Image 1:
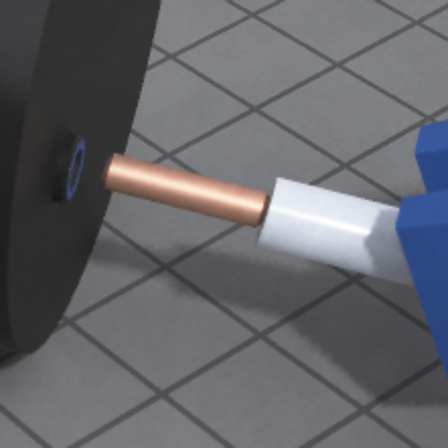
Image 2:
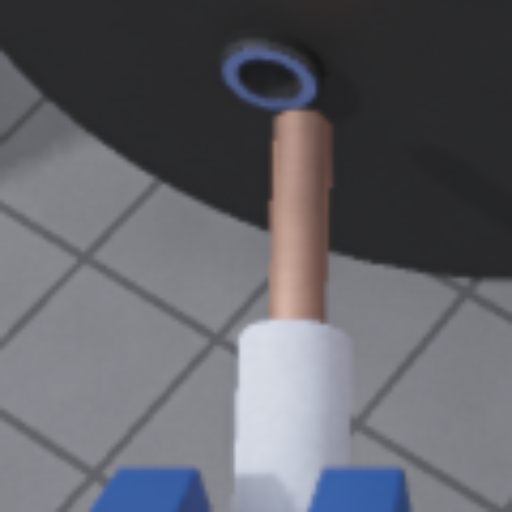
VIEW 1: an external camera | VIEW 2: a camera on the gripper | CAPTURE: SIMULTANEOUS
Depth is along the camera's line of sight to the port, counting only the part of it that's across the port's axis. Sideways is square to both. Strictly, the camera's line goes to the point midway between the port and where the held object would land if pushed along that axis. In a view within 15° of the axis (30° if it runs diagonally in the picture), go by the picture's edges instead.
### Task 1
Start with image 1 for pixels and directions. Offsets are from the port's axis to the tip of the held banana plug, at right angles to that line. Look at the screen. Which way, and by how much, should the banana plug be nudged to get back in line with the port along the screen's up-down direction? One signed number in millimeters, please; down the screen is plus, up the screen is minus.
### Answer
+0.7 mm
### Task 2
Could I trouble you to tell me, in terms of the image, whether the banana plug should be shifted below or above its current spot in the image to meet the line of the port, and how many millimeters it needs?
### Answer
Below, 0.7 mm
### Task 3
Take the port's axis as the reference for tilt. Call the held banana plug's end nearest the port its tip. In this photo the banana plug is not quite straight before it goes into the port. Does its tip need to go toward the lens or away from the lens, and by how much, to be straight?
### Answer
Away from the lens, 8°
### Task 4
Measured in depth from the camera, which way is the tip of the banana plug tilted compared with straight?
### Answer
Toward the camera
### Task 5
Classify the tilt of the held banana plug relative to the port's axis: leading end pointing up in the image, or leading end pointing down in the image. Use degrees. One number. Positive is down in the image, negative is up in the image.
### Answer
-3
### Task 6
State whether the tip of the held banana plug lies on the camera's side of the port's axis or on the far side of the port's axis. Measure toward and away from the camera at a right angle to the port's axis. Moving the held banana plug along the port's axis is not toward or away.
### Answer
far side
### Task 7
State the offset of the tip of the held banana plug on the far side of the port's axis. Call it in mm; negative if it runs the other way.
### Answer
2.7
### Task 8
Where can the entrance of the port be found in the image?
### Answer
[75, 170]
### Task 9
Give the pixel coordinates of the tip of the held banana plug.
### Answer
[103, 169]
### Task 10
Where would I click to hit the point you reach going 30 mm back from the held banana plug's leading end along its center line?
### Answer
[376, 239]
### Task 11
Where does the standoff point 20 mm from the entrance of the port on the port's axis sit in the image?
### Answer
[259, 208]
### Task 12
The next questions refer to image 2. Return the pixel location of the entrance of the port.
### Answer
[269, 79]
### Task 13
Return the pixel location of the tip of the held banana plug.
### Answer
[303, 118]
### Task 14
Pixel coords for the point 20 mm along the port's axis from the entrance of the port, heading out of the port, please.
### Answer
[226, 311]
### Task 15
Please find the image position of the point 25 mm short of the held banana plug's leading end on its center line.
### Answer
[294, 434]
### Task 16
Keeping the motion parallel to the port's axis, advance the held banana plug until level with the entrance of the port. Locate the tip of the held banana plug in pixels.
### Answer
[308, 90]
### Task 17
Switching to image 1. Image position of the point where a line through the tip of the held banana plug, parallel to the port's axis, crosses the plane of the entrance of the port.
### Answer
[81, 164]
